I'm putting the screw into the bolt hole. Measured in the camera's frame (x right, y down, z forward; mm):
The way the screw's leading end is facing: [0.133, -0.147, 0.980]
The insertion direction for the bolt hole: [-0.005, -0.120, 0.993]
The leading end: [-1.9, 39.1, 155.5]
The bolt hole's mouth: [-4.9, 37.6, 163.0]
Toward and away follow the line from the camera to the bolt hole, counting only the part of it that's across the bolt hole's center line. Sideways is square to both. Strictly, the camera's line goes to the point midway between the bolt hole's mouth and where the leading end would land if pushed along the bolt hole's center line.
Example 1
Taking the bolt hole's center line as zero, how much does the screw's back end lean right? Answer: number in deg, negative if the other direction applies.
-7.8
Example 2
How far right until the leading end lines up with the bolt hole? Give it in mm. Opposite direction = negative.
-3.0
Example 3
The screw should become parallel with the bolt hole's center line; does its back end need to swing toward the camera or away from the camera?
toward
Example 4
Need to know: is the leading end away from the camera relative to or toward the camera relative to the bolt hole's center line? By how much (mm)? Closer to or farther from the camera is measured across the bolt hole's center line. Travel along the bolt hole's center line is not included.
away, 0.5 mm
